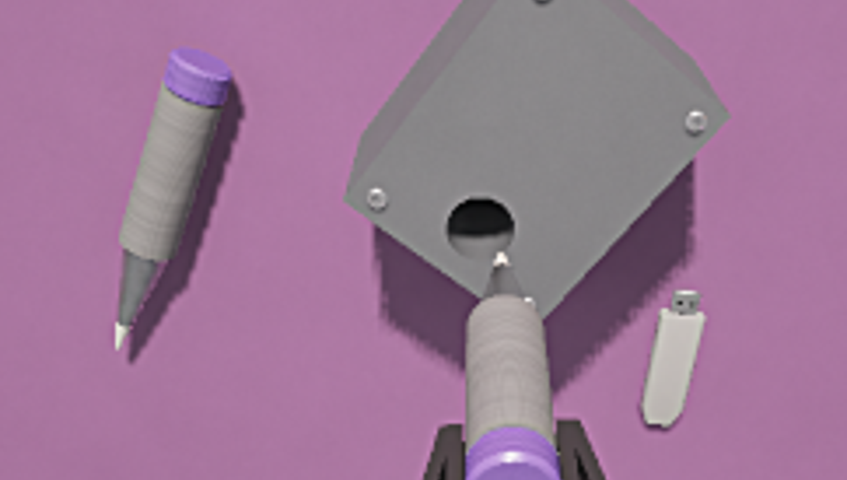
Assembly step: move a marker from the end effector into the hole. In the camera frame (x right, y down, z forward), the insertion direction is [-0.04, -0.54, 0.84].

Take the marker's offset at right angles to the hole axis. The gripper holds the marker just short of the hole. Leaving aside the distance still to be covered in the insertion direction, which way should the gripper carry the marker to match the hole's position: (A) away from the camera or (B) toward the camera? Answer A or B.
B
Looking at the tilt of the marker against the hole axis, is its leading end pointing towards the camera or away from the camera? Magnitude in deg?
0°
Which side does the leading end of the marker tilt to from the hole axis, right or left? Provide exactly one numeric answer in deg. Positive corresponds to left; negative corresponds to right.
0
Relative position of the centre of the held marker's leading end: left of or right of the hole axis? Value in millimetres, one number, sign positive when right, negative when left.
+5
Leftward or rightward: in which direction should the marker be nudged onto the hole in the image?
Leftward
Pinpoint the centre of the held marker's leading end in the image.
(501, 255)
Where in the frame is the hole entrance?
(480, 229)
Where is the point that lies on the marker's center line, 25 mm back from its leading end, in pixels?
(503, 308)
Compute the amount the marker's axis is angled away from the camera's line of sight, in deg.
25°
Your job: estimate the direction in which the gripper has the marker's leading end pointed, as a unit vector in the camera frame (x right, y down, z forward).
[-0.04, -0.54, 0.84]
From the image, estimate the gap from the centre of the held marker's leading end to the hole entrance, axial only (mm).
10 mm
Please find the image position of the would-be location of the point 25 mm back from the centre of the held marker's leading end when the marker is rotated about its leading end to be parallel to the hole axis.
(503, 308)
